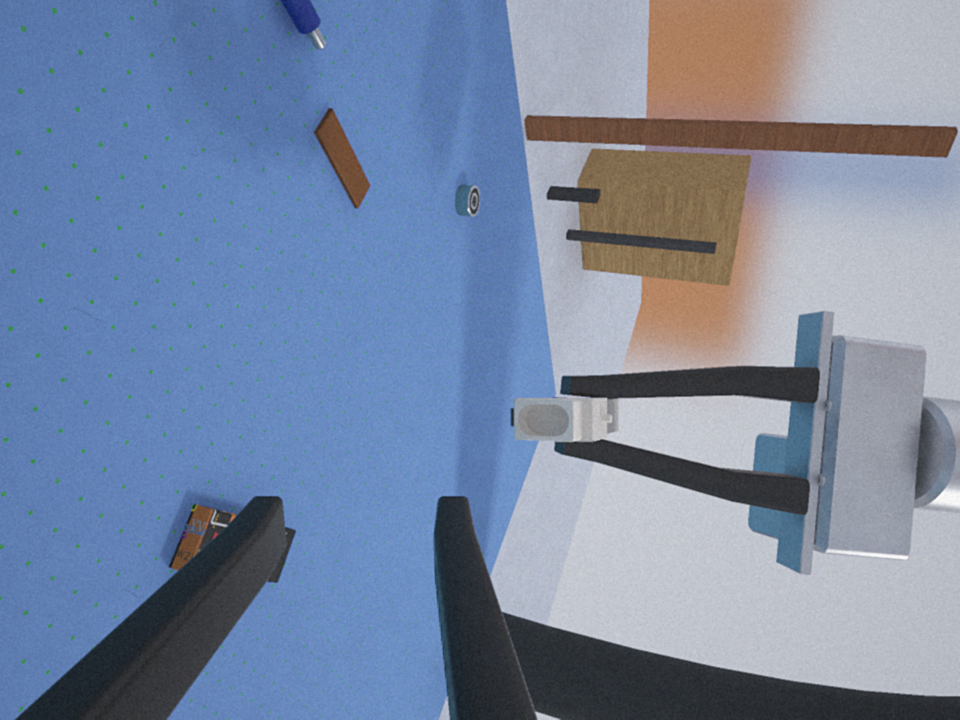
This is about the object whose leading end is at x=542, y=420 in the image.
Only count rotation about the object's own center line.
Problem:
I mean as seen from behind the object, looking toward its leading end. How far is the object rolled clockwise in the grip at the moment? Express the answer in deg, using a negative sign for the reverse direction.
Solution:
6
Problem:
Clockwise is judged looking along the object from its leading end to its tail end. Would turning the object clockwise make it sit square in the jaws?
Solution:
Yes
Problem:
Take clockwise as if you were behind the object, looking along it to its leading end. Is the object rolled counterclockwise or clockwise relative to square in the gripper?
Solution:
Clockwise
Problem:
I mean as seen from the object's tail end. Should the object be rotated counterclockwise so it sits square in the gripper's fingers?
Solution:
Yes
